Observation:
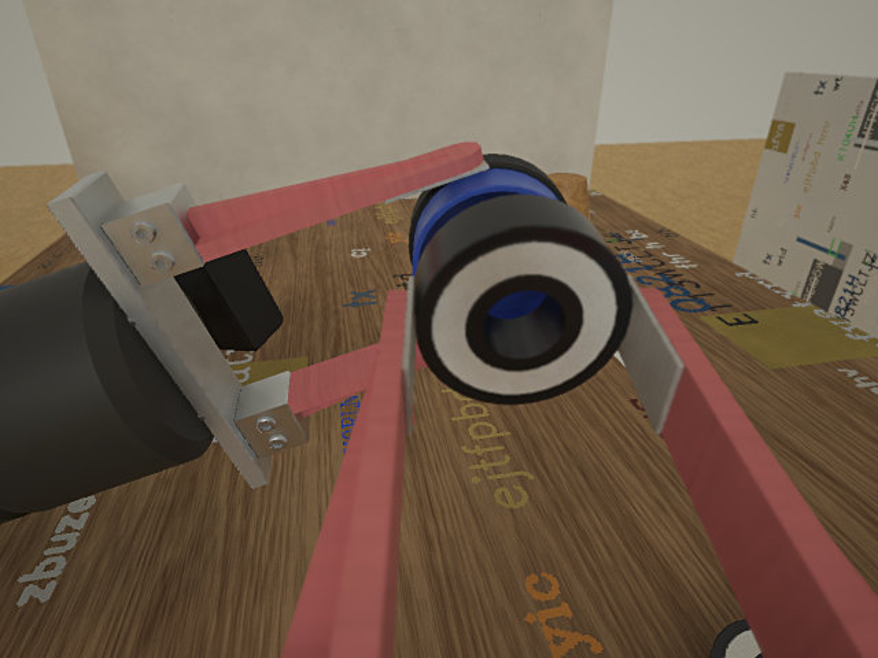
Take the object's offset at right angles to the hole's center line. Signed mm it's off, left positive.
-2 mm
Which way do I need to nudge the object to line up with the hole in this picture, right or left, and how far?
Left, 2 mm
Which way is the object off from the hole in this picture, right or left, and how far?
Right, 2 mm
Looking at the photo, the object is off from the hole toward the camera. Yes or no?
Yes
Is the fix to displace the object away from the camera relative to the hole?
Yes
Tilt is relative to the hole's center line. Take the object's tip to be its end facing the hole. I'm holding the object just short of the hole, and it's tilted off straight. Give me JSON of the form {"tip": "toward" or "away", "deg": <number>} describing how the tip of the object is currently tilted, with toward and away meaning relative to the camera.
{"tip": "toward", "deg": 5}
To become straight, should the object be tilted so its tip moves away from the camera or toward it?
It should be tilted so its tip moves away from the camera.
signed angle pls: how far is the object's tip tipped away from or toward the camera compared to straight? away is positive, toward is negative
-5°
